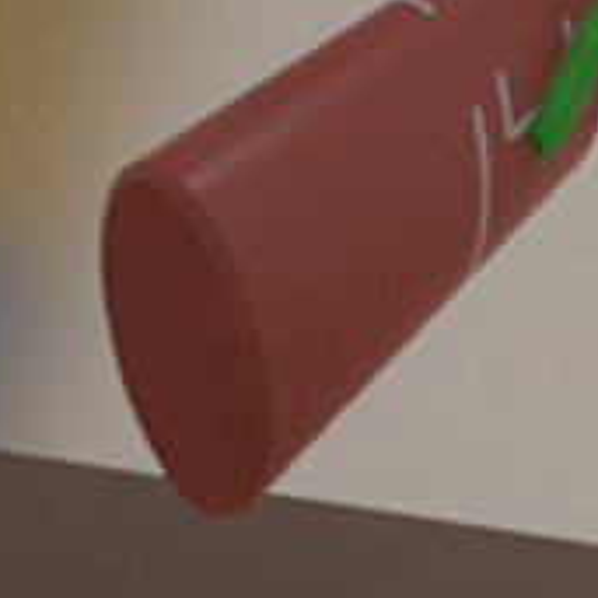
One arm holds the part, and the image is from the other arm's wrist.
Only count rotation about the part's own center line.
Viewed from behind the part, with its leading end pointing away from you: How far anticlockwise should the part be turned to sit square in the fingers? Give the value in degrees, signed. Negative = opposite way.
4

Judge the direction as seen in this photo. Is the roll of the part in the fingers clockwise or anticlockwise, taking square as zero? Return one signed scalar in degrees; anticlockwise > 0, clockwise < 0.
4
